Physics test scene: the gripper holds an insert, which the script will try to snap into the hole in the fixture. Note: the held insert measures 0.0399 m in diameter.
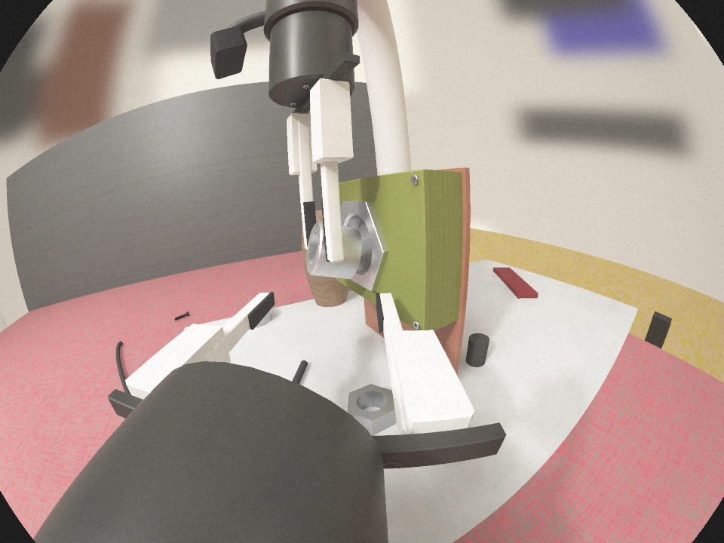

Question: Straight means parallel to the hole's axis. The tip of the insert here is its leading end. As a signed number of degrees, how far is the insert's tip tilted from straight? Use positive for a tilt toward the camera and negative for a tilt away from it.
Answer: +2°
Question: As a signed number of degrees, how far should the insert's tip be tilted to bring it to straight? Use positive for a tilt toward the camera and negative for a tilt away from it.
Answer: -2°
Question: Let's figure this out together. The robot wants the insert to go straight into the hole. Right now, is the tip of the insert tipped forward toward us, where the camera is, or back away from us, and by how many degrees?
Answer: Forward toward us, 2 degrees.
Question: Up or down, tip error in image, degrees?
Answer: Down 18°
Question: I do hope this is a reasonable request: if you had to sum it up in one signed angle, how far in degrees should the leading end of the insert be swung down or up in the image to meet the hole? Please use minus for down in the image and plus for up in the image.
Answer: +18°
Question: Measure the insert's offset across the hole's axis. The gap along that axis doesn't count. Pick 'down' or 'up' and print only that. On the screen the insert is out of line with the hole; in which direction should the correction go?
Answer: up
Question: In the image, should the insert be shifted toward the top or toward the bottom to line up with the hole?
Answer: Toward the top
